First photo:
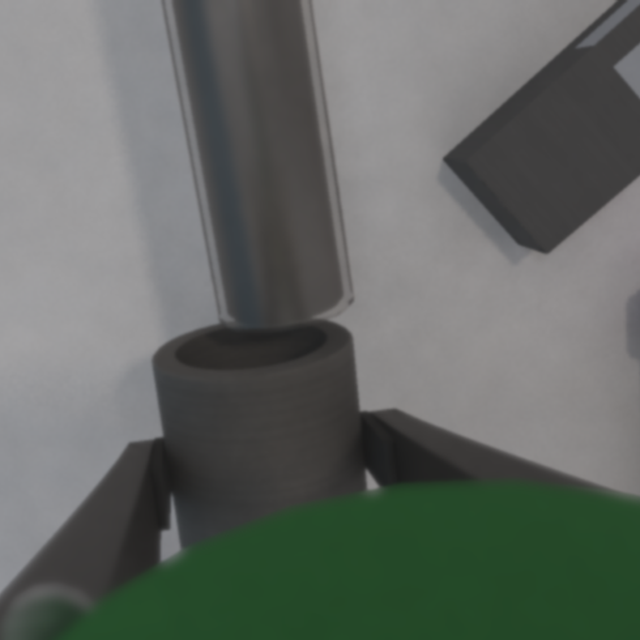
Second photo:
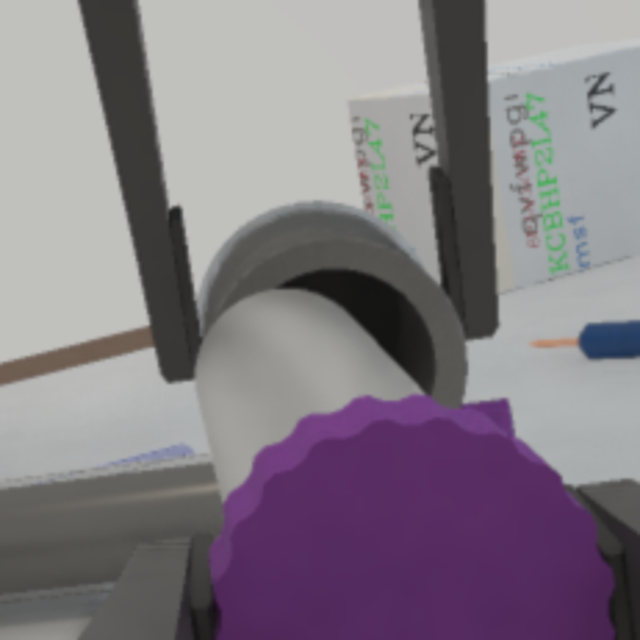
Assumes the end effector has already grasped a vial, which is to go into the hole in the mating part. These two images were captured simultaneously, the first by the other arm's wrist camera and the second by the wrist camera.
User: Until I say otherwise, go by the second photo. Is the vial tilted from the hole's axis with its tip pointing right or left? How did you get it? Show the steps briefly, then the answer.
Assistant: Tip at (284, 377)
50 mm back along its center line: (323, 449)
If it were straight, that would be at (300, 446)
The difference has a component of 23.7 px right
At about 10.25 px/mm, that's 23.7 / 10.25 = 2.3 mm
Its tail end leans asin(2.3 / 50) = 3° that way, so its tip points left
Final answer: Left
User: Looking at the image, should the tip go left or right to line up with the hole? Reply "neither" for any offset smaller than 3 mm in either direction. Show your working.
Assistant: Tip at (284, 377), hole at (334, 368)
Gap along the axis ≈ 4.5 mm
Pushed straight in, it lands at (282, 372)
Its miss has a component of 51.7 px left
Scale that way ≈ 8.13 px/mm
Offset = 51.7 / 8.13 = 6.4 mm
Final answer: Right
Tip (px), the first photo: (286, 313)
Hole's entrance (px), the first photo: (250, 344)
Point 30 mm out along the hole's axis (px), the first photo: (227, 160)
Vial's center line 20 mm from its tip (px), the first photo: (266, 190)
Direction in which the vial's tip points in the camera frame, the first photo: [0.21, 0.94, 0.26]
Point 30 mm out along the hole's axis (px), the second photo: (349, 404)
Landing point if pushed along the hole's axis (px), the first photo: (289, 340)
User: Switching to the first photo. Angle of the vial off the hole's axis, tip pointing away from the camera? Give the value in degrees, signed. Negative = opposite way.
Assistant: -1
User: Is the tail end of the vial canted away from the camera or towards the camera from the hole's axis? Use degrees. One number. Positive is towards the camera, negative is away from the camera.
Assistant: -1
